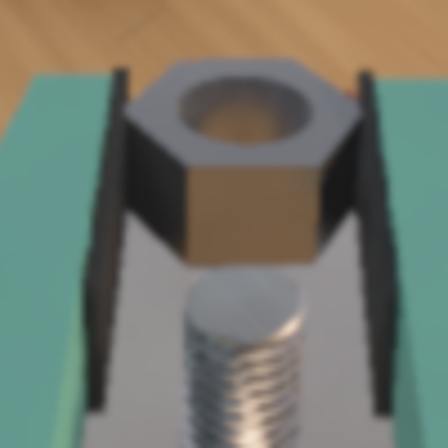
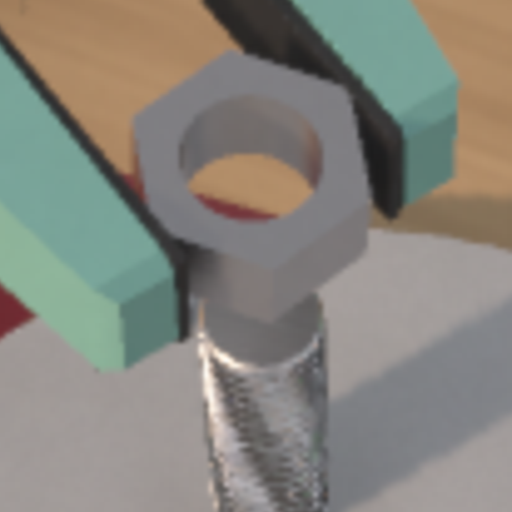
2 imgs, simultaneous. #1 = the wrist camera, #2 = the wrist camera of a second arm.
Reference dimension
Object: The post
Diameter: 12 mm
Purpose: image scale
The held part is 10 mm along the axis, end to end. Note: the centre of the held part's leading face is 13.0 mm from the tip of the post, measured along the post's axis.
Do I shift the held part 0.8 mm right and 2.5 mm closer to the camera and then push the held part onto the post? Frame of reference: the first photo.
No. That move goes the wrong way. Swing the held part's back end 5° closer to the camera, pivoting on its leading end. Move the held part 0.8 mm right and 2.5 mm farther from the camera. Then slide it straight on.
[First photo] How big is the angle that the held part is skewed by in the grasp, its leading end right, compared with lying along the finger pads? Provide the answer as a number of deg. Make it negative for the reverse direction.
-1
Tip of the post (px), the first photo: [245, 299]
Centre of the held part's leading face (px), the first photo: [241, 207]
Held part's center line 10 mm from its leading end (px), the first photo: [244, 110]
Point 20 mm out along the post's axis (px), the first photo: [252, 128]
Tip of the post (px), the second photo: [261, 316]
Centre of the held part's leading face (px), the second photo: [248, 215]
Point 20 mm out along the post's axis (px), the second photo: [255, 195]
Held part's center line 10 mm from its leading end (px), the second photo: [251, 159]
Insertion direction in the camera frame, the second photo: [-0.03, 0.44, 0.90]
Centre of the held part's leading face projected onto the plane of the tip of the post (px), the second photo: [253, 292]
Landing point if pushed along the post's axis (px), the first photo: [236, 317]
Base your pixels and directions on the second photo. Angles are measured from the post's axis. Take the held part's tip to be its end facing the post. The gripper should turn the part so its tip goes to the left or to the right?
So the tip goes to the right.
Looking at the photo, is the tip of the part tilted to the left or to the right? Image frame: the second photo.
To the left.
